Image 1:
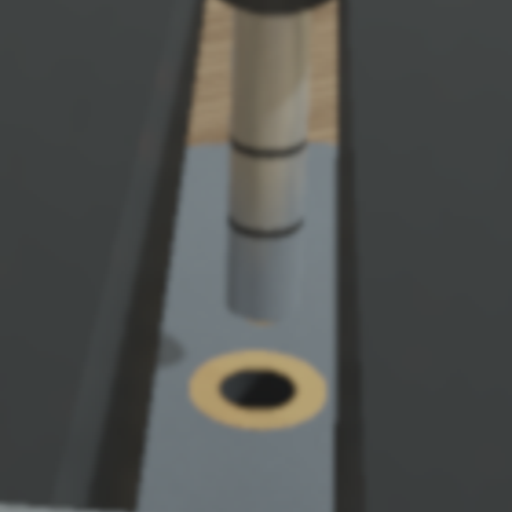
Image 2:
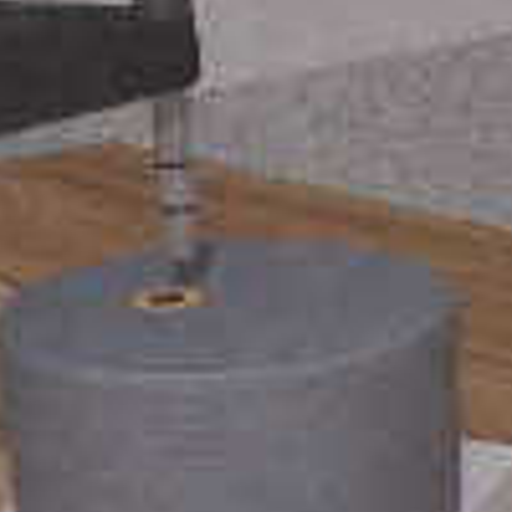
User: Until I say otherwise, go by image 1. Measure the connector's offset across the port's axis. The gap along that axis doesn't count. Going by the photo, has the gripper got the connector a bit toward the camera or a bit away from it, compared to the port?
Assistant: A bit away from the camera, 3.0 mm.
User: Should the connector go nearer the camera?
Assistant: Yes
